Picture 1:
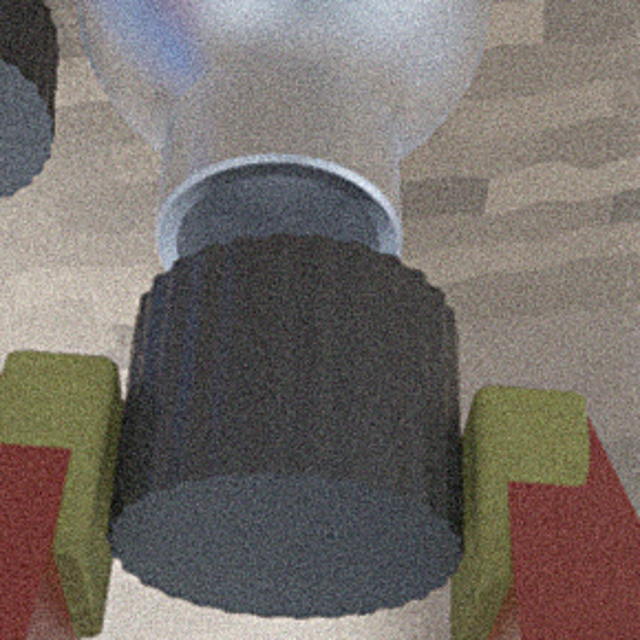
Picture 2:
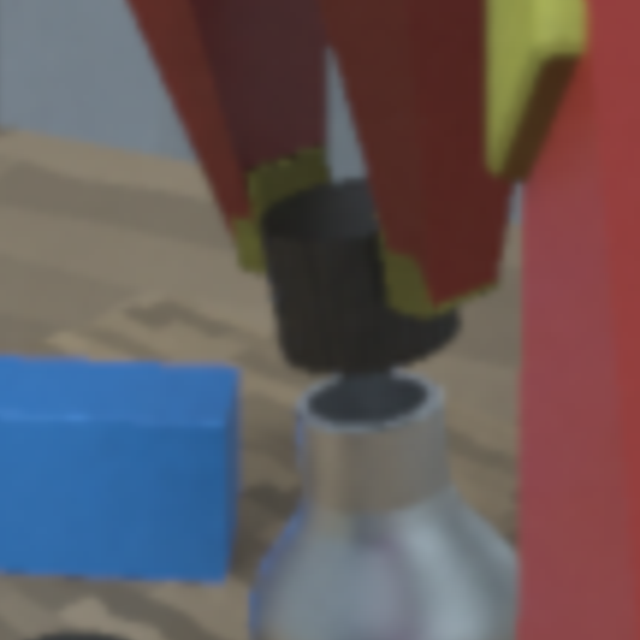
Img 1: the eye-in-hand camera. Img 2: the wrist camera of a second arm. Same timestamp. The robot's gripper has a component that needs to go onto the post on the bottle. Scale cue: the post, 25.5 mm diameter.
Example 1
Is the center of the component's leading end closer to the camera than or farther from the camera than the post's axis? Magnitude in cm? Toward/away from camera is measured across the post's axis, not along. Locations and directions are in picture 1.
Closer, 0.03 cm
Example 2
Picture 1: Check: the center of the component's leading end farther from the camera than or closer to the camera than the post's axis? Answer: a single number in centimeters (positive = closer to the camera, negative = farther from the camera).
0.03
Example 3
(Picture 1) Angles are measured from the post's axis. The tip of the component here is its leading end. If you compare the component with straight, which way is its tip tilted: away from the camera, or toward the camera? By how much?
Toward the camera, 3.8 degrees
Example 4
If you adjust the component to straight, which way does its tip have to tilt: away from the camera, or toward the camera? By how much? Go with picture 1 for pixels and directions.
Away from the camera, 3.8 degrees
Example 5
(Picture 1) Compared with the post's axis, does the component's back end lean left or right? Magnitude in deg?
Left, 1.8 degrees
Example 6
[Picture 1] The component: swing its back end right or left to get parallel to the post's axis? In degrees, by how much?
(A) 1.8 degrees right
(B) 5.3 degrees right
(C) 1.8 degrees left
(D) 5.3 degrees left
A
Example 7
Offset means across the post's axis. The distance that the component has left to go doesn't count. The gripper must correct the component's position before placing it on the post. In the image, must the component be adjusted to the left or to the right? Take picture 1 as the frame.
To the left
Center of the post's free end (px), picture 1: [278, 250]
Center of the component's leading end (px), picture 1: [296, 335]
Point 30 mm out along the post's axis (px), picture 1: [272, 503]
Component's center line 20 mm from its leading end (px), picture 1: [287, 521]
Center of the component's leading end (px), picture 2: [370, 337]
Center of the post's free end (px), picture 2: [367, 398]
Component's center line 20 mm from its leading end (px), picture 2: [351, 225]
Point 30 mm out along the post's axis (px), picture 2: [351, 229]
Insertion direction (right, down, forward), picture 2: [0.10, 0.99, 0.11]
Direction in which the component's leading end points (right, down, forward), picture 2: [0.17, 0.98, 0.12]
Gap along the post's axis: 1.13 cm
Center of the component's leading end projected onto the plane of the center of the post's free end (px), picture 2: [377, 400]
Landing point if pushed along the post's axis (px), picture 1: [297, 248]
